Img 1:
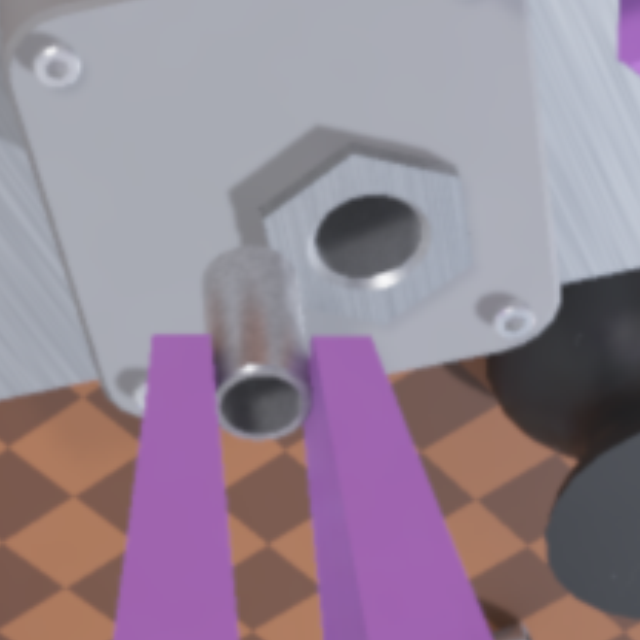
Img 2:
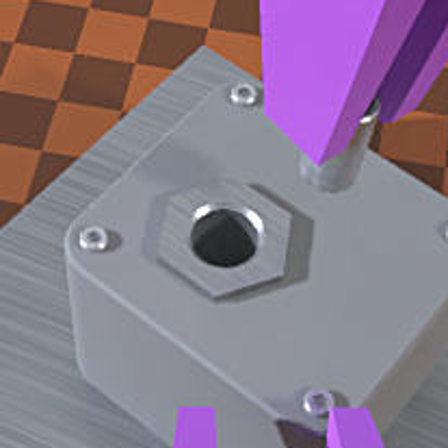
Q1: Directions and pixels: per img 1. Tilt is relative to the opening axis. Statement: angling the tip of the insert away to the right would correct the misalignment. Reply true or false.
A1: false
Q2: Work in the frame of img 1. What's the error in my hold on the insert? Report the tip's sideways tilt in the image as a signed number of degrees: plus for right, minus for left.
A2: 3°
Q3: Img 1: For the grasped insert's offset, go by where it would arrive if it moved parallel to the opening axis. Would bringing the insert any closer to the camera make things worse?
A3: Yes
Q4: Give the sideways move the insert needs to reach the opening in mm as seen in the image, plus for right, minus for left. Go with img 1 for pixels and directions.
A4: +12.1 mm
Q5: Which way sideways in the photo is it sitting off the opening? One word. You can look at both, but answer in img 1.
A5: left
